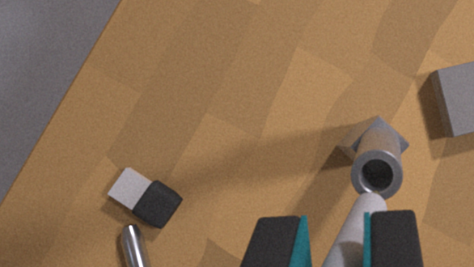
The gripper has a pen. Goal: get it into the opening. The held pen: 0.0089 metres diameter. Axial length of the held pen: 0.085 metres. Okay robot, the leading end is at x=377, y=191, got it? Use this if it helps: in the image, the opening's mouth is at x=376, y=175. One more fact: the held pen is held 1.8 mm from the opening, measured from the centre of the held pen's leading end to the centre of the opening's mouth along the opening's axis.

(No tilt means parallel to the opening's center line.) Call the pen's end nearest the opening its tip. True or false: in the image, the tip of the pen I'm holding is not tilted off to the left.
True
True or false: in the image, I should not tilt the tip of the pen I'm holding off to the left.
False
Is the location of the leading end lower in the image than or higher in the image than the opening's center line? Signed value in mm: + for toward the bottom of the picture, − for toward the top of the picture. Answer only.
4.2
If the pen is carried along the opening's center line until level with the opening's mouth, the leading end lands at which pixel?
x=377, y=189
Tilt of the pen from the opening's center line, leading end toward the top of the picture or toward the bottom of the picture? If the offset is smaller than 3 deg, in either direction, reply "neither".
neither
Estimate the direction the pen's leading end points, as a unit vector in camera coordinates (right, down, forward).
[0.13, -0.06, 0.99]
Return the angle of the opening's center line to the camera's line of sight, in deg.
13 deg
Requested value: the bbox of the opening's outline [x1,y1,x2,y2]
[360, 159, 393, 192]
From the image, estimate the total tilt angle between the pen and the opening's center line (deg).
4 deg
